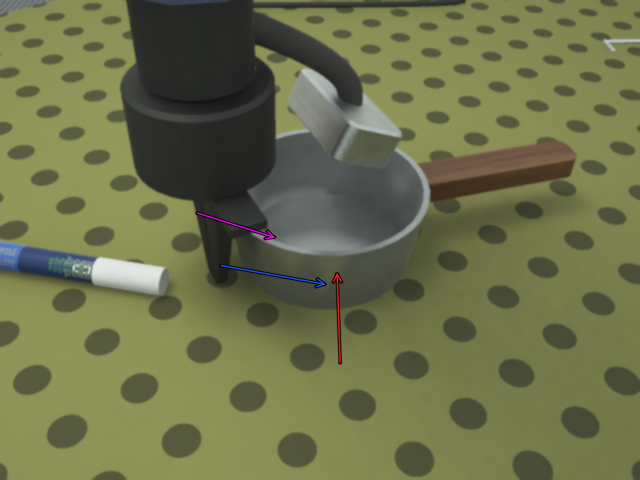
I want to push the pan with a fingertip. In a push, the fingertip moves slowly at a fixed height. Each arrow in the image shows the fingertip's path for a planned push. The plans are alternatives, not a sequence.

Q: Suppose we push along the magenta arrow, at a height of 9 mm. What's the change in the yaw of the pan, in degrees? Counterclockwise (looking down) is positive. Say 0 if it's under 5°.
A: 17

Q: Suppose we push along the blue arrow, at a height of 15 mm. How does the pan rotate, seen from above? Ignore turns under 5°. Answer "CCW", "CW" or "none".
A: CCW

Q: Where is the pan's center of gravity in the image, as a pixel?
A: (337, 222)
